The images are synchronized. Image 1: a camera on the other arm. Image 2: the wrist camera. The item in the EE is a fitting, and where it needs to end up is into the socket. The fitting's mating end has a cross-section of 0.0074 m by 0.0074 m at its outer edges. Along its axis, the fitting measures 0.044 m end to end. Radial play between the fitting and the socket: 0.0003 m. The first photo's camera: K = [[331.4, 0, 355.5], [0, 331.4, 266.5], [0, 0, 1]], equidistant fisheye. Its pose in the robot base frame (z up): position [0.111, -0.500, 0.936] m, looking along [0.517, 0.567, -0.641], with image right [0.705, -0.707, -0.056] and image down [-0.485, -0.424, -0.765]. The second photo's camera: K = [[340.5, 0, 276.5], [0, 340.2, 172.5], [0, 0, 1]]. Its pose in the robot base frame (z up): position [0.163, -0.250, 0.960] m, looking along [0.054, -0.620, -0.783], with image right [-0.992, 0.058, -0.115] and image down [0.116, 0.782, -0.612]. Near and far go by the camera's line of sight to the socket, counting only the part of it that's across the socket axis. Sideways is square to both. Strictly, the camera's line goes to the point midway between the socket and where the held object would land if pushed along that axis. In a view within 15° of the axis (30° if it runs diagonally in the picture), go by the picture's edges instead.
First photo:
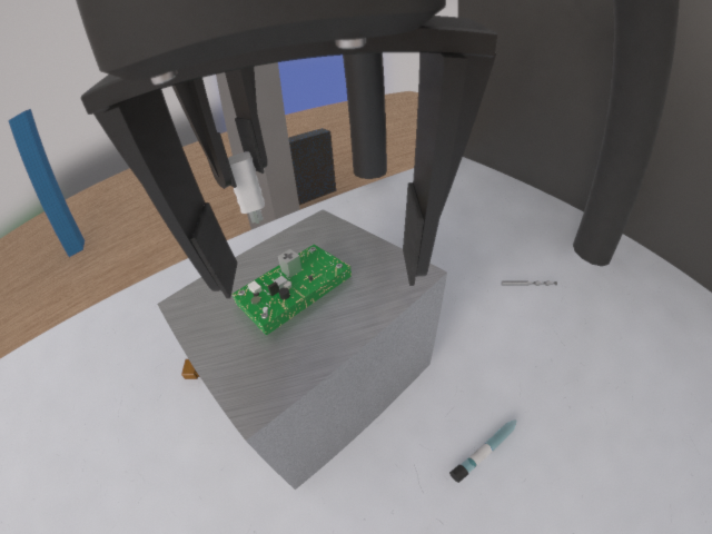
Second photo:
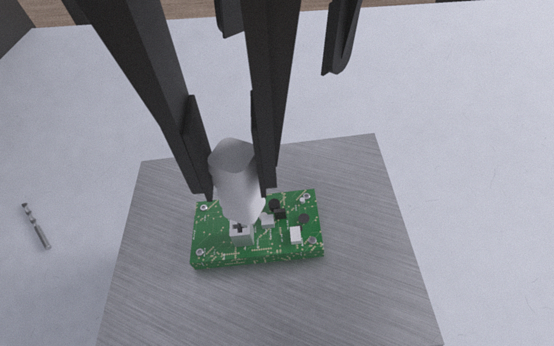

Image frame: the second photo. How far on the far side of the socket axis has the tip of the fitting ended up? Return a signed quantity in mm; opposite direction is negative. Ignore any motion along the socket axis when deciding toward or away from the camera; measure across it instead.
-15.8
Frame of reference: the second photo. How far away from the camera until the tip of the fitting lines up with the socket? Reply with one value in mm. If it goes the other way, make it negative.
+15.8
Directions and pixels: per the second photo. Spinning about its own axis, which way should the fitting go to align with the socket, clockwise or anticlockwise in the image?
It should go anticlockwise.
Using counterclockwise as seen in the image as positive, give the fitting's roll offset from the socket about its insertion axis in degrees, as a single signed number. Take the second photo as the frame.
-27
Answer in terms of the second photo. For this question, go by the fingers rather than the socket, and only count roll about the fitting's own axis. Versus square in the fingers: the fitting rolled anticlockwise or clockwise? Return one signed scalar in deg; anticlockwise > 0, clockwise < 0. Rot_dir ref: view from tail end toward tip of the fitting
-27
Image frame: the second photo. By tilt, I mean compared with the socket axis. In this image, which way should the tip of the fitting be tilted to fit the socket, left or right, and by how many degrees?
Right, 4 degrees
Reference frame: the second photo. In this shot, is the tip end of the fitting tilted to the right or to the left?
It's tilted to the left.
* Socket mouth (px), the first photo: (288,255)
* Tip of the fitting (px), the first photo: (257,220)
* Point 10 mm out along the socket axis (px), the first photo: (285,243)
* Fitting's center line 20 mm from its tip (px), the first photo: (249,193)
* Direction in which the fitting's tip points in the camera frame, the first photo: [0.10, 0.73, 0.67]
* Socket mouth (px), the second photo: (239,226)
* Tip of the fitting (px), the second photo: (247,220)
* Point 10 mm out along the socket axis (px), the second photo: (235,216)
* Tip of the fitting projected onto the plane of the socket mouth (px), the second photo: (257,247)
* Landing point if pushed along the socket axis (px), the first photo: (266,254)
